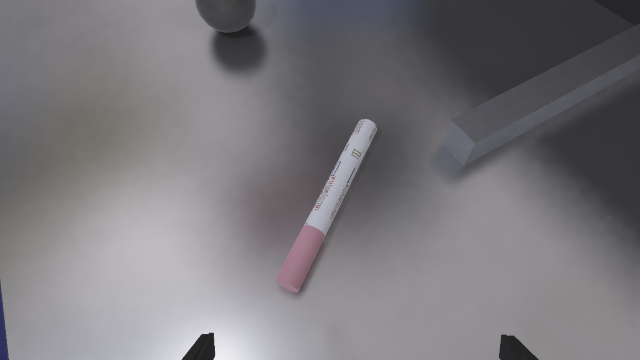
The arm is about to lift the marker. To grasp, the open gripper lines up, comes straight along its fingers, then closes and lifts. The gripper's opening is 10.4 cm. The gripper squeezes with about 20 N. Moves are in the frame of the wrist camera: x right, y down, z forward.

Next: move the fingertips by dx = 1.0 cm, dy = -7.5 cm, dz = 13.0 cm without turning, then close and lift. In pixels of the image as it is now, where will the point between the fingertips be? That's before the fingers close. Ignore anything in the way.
(352, 159)

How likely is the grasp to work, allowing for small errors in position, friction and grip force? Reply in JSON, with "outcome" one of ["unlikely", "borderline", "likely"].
{"outcome": "unlikely"}

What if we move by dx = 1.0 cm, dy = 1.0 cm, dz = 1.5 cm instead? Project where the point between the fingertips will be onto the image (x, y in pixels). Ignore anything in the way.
(376, 352)

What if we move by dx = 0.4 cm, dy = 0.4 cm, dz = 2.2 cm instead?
(361, 332)
